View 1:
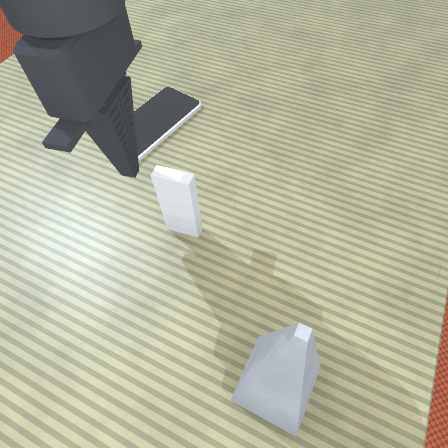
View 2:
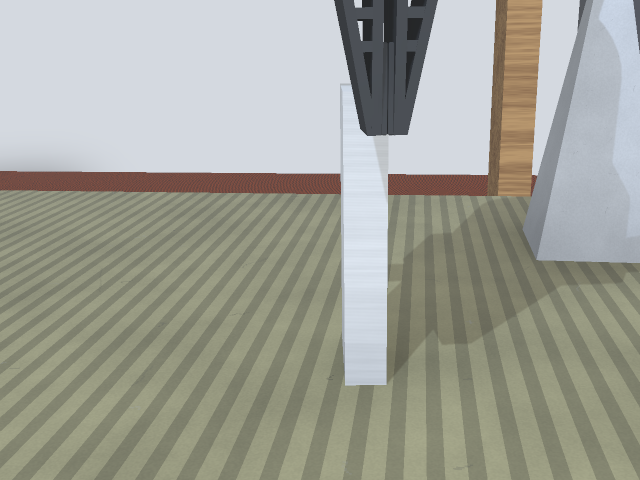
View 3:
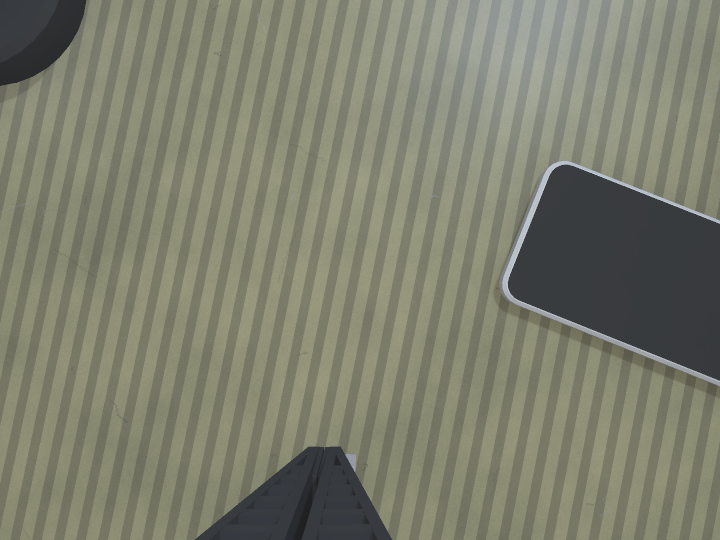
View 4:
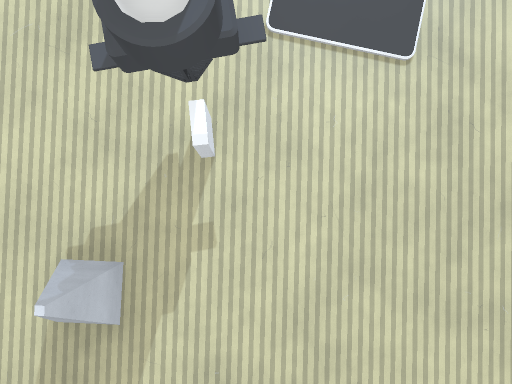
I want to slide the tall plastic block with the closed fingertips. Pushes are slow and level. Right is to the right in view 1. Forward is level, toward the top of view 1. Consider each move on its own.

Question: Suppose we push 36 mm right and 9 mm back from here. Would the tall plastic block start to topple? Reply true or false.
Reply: true

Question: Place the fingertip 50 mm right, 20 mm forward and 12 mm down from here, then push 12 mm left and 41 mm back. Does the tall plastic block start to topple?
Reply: Yes

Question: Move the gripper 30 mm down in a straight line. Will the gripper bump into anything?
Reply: No.
